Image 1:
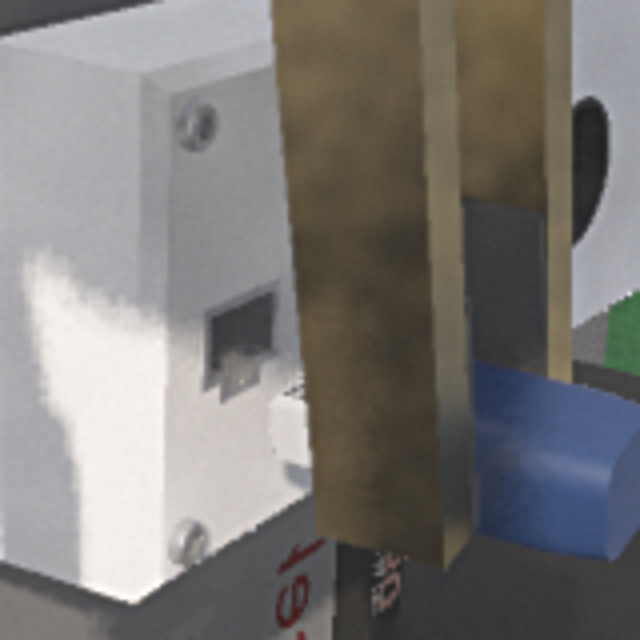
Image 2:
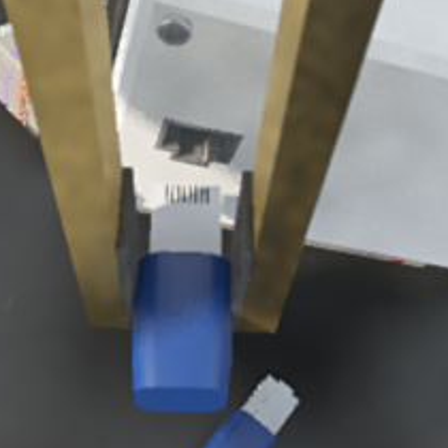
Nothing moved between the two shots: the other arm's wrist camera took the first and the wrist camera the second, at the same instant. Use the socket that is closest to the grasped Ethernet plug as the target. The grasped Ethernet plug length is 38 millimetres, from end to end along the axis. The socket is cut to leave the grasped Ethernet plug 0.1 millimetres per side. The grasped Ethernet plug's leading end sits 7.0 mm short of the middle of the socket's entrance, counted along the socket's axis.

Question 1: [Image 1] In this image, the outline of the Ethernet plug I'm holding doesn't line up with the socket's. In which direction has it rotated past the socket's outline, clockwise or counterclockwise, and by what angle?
Counterclockwise, 13°.

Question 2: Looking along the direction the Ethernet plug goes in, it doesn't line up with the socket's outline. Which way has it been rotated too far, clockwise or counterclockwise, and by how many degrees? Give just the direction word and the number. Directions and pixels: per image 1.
counterclockwise 13

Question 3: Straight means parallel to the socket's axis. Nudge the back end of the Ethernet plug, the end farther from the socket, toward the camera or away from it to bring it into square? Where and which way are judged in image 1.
Toward the camera

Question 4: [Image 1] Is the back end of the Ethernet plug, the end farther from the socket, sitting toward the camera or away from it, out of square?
Away from it

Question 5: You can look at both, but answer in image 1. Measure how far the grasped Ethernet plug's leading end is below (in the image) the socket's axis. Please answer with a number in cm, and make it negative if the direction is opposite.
+0.53

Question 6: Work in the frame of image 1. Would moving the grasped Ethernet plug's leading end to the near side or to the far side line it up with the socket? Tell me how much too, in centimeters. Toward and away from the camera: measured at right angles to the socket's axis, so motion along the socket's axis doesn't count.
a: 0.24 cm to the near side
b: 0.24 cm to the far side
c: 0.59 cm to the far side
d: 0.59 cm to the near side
a

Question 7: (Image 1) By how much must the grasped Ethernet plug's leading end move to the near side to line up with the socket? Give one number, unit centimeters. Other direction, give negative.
+0.24

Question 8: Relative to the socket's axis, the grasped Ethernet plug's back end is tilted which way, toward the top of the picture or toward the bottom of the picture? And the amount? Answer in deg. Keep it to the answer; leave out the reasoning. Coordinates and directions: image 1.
1° up
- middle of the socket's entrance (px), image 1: [241, 334]
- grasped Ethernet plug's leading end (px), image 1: [297, 401]
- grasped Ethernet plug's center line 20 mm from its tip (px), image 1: [471, 445]
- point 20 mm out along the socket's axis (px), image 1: [410, 378]
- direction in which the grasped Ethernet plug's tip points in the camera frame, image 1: [-0.92, -0.23, 0.31]
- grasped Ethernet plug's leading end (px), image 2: [187, 194]
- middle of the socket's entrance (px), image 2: [197, 142]
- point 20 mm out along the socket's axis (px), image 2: [190, 242]
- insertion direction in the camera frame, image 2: [0.05, -0.90, 0.43]
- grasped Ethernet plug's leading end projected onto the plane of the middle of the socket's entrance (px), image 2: [189, 161]
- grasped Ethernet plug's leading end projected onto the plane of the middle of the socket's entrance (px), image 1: [240, 386]

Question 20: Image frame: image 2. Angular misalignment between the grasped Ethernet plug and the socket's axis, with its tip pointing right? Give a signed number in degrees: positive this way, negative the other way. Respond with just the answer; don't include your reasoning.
-2

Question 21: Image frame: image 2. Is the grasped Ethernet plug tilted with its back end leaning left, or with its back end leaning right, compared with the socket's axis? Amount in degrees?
2° right
